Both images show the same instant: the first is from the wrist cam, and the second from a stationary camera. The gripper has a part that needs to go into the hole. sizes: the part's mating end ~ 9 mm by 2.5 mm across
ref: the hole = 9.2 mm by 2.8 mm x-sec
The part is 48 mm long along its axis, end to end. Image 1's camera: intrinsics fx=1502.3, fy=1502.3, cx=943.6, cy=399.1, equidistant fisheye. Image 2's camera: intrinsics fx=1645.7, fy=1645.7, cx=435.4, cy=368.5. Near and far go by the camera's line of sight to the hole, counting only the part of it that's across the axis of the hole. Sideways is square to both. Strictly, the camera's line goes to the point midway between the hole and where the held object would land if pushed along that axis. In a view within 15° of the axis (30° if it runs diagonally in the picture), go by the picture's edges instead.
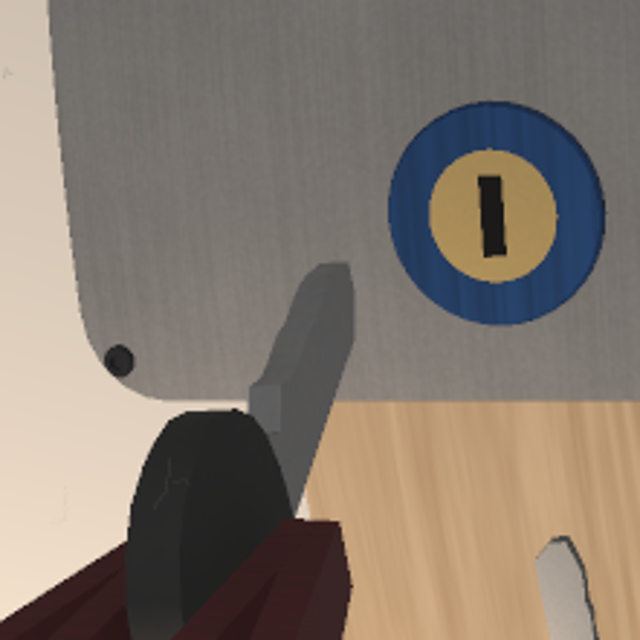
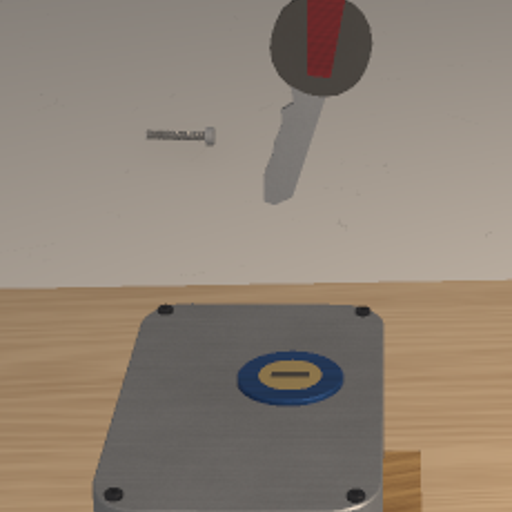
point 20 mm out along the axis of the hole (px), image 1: (434, 255)
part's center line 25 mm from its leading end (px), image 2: (303, 97)
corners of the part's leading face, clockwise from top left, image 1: (319, 263), (348, 261), (354, 288), (325, 290)

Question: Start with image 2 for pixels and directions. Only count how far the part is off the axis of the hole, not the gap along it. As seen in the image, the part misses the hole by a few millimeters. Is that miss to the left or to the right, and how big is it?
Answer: To the left, 3.7 mm

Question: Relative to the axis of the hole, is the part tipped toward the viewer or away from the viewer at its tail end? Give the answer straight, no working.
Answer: away

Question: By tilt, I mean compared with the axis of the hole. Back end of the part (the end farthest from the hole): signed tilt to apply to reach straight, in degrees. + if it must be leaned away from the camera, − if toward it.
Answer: -6°
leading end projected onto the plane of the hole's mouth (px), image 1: (488, 183)
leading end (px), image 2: (269, 201)
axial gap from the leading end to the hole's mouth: 44.2 mm
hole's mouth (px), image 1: (492, 216)
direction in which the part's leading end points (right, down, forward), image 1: [-0.12, -0.59, 0.80]
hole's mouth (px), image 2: (290, 374)
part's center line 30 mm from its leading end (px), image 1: (247, 513)
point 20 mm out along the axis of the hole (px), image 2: (288, 298)
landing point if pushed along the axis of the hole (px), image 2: (274, 375)

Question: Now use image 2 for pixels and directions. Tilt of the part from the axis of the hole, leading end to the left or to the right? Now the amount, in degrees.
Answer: left, 19 degrees

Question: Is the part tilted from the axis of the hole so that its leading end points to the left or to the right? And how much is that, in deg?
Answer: left, 19 degrees
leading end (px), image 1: (336, 276)
